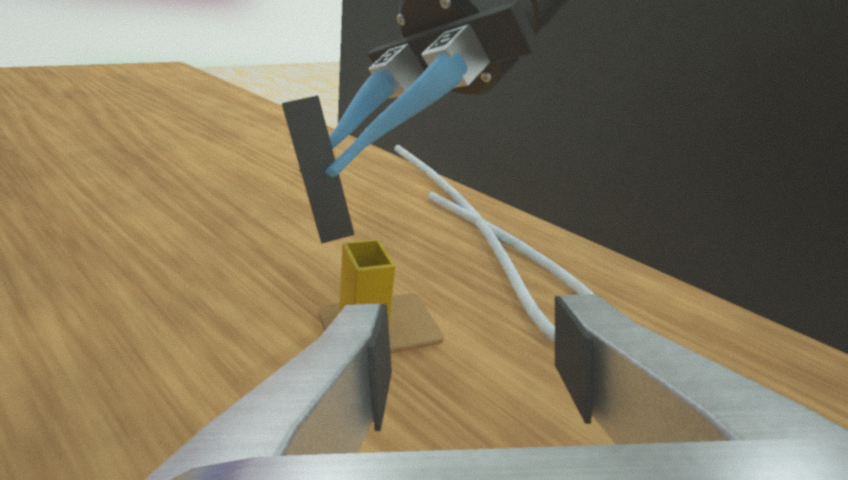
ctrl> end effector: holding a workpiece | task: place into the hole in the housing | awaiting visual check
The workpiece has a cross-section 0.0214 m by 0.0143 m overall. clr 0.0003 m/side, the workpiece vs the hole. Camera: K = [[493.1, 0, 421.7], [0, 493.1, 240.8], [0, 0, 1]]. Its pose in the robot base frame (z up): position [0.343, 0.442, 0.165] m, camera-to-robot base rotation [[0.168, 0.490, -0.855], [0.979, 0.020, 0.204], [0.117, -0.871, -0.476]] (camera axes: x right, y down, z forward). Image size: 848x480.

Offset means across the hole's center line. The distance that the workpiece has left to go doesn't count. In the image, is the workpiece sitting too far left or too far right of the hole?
Left
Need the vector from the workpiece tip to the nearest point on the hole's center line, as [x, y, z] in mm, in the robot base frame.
[-5.0, 15.3, 0.0]
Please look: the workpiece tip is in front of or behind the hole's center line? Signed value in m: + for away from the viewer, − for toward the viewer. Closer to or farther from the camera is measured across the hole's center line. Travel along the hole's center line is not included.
-0.006
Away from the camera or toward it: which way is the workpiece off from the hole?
toward
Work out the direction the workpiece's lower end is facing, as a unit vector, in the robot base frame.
[0.22, 0.28, -0.93]
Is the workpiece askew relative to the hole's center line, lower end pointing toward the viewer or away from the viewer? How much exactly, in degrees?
toward, 12.1°
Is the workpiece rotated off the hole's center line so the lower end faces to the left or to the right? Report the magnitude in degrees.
right, 17.1°
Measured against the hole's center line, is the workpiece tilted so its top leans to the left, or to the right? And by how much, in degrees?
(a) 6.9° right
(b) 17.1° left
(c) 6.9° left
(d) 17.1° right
b
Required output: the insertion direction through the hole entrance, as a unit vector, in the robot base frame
[0.00, 0.00, -1.00]
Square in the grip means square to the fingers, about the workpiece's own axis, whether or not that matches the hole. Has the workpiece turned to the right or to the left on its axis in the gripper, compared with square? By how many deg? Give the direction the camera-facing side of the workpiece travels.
left, 21.3°
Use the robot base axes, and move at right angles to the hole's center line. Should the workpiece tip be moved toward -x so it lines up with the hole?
yes
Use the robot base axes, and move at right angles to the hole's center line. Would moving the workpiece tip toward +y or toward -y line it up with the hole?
+y
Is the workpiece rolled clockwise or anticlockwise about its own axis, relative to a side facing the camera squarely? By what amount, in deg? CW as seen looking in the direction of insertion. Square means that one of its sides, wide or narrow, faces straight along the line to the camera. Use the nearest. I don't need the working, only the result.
anticlockwise, 1.4°
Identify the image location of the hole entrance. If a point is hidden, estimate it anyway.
(368, 253)
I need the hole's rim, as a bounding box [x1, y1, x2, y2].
[346, 240, 391, 267]
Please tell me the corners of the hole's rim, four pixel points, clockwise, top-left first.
(346, 243), (376, 240), (391, 264), (359, 267)
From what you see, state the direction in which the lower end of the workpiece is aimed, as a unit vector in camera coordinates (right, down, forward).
[0.20, 0.93, 0.31]
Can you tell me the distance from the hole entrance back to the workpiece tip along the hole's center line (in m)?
0.013 m
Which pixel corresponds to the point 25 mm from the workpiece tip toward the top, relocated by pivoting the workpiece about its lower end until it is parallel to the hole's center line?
(337, 179)
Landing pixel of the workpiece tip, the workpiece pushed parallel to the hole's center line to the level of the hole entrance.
(334, 258)
